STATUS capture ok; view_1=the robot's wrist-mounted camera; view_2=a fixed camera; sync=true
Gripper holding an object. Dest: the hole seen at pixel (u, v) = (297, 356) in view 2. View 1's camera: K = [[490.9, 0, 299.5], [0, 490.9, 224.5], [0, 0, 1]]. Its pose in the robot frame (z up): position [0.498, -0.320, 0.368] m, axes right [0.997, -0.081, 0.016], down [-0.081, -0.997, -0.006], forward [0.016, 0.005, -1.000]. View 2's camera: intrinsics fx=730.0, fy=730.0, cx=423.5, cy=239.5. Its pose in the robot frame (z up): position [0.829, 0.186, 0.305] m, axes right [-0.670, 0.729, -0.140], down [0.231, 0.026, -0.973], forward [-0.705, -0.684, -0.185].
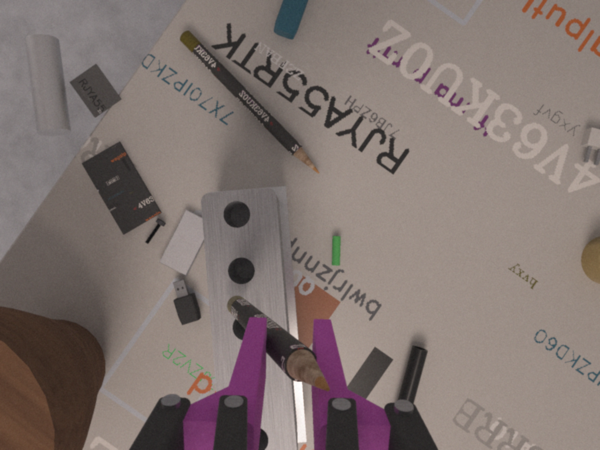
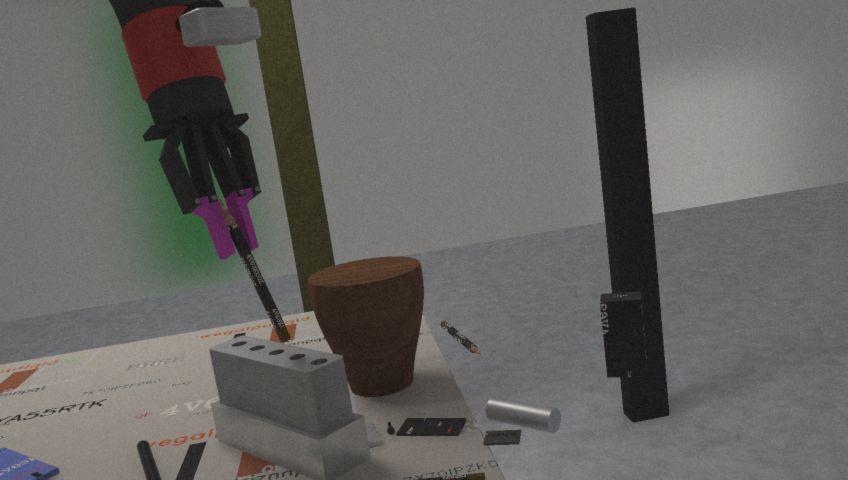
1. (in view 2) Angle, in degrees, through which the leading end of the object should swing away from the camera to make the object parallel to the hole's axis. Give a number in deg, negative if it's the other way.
-8
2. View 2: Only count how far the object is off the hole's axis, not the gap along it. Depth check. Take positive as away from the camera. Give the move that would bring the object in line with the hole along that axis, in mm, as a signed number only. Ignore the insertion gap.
-15.1
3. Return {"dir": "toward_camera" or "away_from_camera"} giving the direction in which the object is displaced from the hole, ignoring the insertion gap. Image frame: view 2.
{"dir": "away_from_camera"}
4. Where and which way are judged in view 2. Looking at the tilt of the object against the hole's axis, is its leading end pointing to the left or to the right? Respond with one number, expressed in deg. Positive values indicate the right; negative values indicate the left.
+13
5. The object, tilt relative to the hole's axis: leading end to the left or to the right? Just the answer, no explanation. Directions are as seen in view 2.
right
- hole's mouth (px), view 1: (241, 270)
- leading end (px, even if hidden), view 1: (236, 304)
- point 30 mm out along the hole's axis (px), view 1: (235, 276)
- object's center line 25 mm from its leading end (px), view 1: (244, 312)
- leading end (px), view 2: (285, 339)
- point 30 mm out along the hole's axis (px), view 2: (291, 324)
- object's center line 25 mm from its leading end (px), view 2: (275, 316)
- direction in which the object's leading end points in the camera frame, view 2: [0.32, 0.88, 0.36]
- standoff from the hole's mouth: 12.9 mm
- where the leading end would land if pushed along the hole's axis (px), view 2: (288, 353)
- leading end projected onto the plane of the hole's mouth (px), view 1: (239, 301)
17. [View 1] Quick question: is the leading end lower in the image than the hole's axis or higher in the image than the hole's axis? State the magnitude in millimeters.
16.7 mm lower
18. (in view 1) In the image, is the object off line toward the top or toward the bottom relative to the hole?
Toward the bottom
